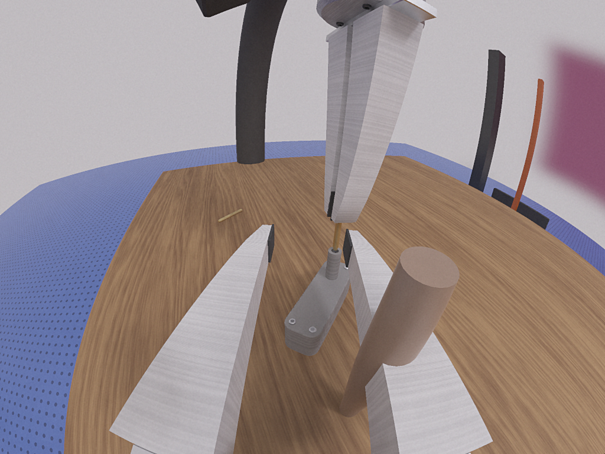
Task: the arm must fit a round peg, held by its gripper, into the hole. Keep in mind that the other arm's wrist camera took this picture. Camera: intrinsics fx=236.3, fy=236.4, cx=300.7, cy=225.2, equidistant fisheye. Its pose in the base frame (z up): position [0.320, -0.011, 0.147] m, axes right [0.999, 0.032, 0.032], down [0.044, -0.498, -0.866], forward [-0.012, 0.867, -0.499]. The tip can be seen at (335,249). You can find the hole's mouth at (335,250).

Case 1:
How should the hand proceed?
It's lined up and straight, so slide it straight in.

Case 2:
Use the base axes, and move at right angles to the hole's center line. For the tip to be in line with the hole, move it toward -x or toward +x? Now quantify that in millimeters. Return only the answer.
0.0 mm

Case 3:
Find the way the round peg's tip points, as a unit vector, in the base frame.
[0.00, 0.00, -1.00]

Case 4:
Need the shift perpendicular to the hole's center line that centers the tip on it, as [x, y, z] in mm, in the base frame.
[0.0, 0.0, 0.0]
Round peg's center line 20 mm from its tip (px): (338,224)
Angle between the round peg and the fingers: 6 deg
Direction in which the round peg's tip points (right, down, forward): [-0.03, 0.87, 0.50]
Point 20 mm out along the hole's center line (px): (338,226)
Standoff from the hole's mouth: 1.1 mm
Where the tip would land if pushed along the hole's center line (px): (335,250)
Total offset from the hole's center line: 0.0 mm
